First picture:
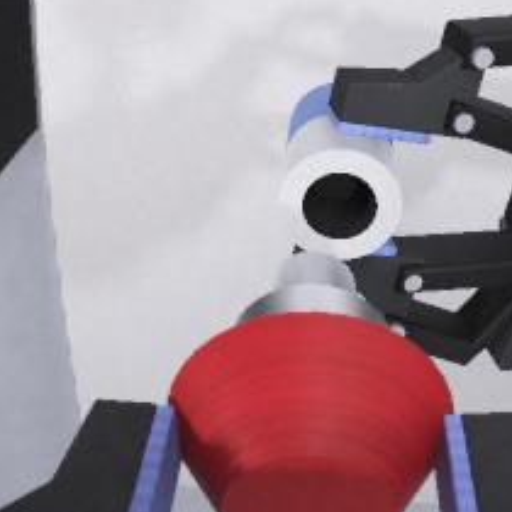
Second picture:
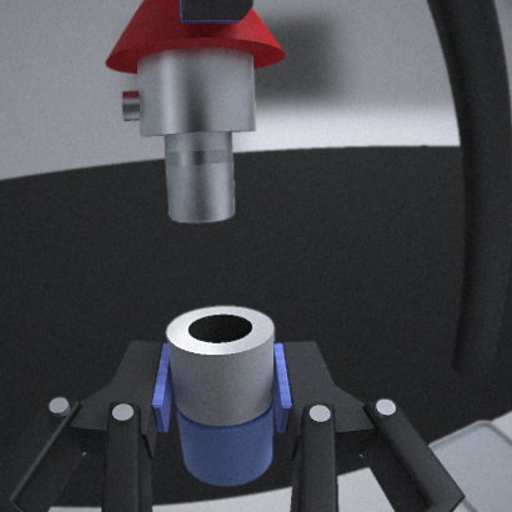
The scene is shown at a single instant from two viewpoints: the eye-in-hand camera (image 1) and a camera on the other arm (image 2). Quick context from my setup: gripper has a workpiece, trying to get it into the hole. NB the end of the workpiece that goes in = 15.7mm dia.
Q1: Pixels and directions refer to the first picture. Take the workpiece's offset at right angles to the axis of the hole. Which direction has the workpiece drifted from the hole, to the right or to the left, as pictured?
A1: It has drifted to the left.
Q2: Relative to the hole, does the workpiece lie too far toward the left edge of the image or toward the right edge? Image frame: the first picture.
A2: It lies too far toward the left edge.
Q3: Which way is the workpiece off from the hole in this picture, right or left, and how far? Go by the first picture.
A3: Left, 4.9 mm
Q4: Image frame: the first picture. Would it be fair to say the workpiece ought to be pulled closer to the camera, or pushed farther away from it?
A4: pulled
